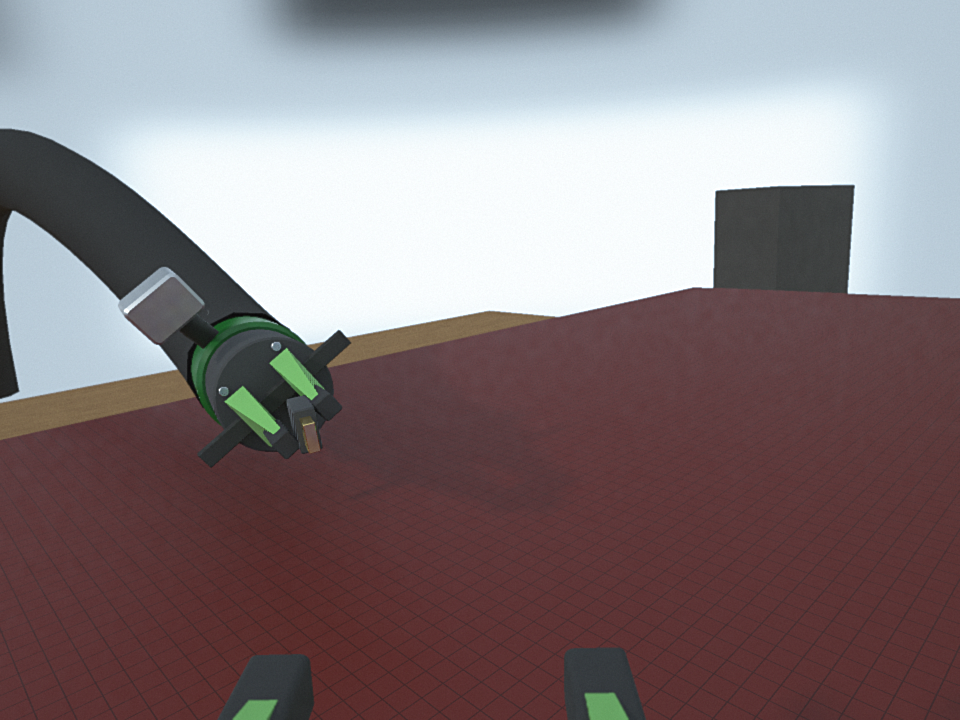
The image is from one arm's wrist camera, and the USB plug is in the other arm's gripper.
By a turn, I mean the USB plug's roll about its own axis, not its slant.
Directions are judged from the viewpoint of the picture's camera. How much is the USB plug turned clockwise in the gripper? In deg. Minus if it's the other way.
29
